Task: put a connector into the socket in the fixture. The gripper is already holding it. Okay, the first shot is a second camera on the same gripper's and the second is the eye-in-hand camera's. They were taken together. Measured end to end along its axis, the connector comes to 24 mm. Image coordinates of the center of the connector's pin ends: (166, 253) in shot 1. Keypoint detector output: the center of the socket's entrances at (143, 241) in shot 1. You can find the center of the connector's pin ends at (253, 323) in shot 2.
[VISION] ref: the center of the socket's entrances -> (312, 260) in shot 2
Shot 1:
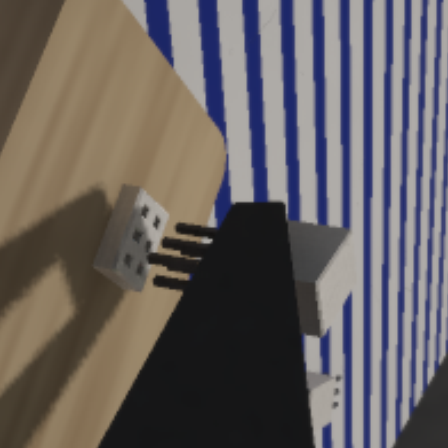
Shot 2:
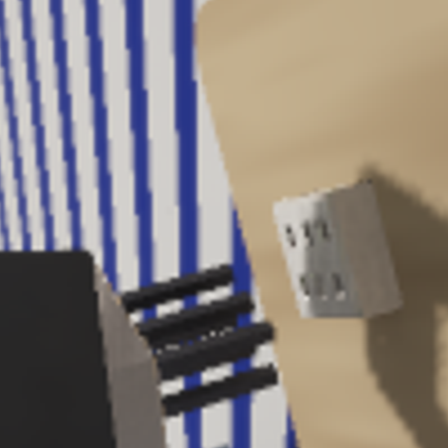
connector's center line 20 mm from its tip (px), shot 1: (308, 277)
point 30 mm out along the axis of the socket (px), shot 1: (351, 277)
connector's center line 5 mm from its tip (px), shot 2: (181, 344)
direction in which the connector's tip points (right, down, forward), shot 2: [0.93, -0.29, 0.24]
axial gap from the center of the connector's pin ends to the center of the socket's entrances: 5.7 mm
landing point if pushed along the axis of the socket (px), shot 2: (332, 299)
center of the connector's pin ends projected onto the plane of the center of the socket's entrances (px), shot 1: (128, 246)
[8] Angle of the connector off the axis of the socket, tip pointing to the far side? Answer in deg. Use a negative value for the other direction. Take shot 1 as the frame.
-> 0
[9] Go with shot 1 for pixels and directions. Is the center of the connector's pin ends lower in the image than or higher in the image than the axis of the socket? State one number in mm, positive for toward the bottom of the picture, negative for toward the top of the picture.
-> +1.1
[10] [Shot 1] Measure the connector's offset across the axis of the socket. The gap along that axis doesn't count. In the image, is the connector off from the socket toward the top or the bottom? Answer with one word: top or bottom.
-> bottom
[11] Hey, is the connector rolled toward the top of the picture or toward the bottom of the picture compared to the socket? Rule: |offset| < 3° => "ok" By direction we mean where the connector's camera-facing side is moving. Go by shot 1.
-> up
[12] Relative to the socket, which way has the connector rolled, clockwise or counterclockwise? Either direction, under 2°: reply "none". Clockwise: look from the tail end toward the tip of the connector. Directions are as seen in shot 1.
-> clockwise
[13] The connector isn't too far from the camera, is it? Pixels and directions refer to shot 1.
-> No, it isn't.
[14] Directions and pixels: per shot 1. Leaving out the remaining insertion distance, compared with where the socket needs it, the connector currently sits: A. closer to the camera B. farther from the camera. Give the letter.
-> A
